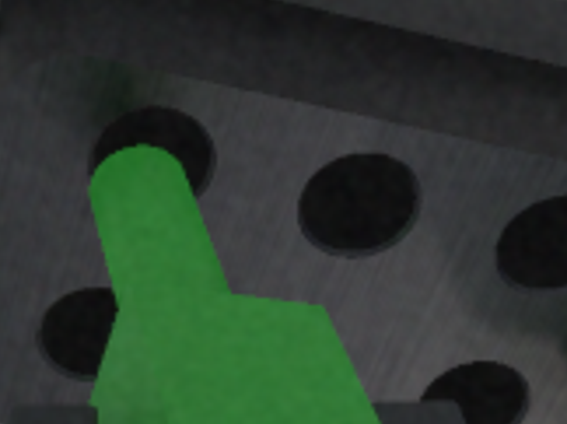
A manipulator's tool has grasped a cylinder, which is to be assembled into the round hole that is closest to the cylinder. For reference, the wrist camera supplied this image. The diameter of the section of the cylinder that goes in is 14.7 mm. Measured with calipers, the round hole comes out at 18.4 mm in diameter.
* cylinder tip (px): [137, 188]
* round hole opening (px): [151, 163]
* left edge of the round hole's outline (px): [93, 170]
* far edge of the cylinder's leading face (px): [143, 228]
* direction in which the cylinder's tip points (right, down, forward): [-0.15, -0.50, 0.85]
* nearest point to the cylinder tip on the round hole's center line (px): [155, 187]
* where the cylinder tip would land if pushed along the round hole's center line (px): [134, 163]

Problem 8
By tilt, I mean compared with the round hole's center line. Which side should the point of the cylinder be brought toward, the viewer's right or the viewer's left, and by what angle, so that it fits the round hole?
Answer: The viewer's right, 6°
